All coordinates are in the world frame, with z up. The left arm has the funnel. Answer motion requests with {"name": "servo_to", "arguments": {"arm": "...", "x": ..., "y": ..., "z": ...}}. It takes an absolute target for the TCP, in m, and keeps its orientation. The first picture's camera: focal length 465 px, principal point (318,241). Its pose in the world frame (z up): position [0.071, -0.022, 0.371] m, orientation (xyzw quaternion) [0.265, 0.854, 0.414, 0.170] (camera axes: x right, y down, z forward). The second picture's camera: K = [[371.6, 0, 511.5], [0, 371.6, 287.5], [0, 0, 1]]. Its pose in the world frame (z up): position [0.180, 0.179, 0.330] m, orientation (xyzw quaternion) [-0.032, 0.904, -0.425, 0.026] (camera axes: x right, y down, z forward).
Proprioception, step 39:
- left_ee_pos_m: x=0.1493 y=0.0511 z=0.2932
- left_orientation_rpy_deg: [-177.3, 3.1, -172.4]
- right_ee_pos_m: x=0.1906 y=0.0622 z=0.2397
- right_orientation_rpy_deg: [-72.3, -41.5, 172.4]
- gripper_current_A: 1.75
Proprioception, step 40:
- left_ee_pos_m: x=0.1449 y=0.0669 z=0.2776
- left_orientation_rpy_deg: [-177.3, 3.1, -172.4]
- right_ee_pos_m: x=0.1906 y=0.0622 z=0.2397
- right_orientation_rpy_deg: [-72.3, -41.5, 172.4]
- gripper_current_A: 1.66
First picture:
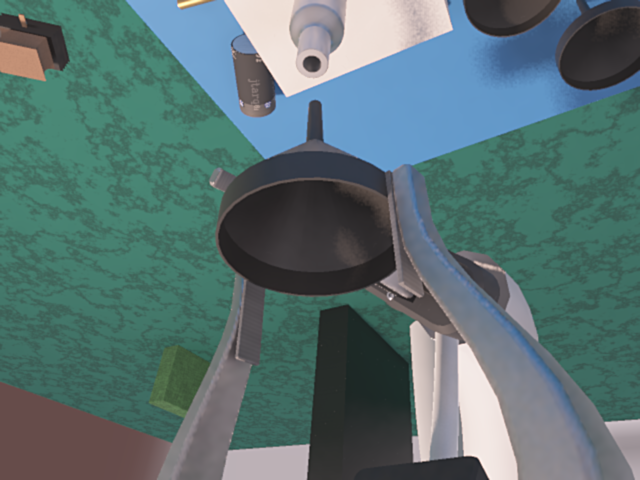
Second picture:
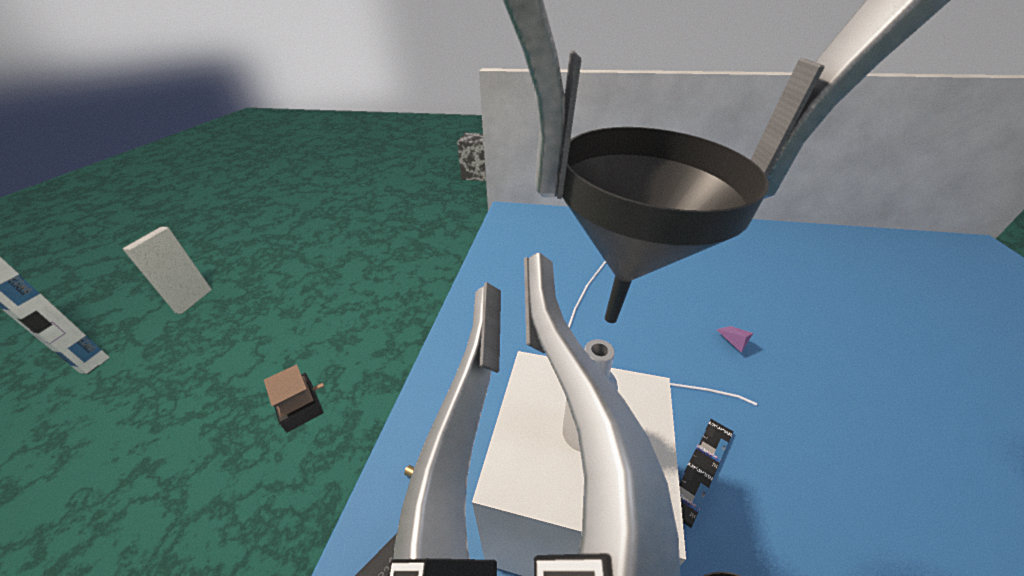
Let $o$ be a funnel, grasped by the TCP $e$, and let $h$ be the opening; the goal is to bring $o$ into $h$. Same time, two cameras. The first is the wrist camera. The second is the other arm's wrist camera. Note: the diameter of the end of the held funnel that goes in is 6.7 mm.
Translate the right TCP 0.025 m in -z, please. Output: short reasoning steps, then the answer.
Now at x=0.1906 y=0.0622 z=0.2397
Move by x=0.0000 y=0.0000 z=-0.0250
x: 0.1906 + 0.0000 = 0.1906
y: 0.0622 + 0.0000 = 0.0622
z: 0.2397 - 0.0250 = 0.2147
Answer: {"name": "servo_to", "arguments": {"arm": "right", "x": 0.1906, "y": 0.0622, "z": 0.2147}}
